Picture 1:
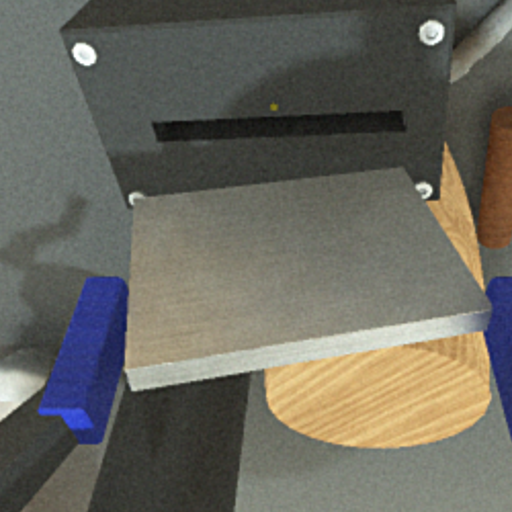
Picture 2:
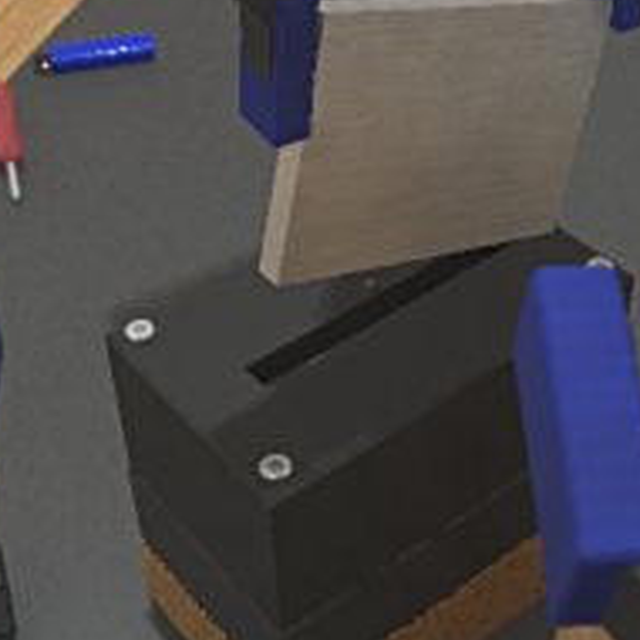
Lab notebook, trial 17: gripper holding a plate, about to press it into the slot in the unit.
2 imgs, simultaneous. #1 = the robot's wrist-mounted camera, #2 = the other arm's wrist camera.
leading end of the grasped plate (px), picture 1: (274, 191)
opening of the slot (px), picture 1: (276, 127)
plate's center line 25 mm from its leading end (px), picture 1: (292, 256)
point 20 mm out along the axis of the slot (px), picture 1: (268, 171)
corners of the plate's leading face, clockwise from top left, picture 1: (134, 198), (402, 166), (400, 185), (138, 218)
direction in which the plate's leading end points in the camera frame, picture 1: [-0.21, -0.61, 0.77]
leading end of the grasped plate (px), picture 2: (416, 250)
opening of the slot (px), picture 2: (389, 300)
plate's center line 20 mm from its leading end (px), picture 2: (438, 156)
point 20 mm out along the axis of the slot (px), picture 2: (389, 223)
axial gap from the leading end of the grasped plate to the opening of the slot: 18 mm
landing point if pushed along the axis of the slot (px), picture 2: (415, 319)
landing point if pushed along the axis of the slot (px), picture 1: (281, 152)

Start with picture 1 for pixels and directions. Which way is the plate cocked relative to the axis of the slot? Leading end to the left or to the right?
left

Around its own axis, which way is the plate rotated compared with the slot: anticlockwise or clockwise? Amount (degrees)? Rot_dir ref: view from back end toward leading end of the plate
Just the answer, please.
5° clockwise

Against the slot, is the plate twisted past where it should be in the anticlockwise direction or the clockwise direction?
clockwise

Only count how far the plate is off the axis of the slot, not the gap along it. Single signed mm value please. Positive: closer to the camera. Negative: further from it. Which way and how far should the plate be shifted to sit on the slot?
7

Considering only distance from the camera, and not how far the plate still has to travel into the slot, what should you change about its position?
Move it closer to the camera

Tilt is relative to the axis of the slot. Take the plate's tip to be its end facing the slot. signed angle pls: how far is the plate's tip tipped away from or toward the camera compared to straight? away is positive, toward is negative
+6°

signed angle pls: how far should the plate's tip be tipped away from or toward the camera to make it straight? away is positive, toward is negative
-6°

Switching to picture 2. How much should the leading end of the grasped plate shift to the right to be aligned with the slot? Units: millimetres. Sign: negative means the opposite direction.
-5

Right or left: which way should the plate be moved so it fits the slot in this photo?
left
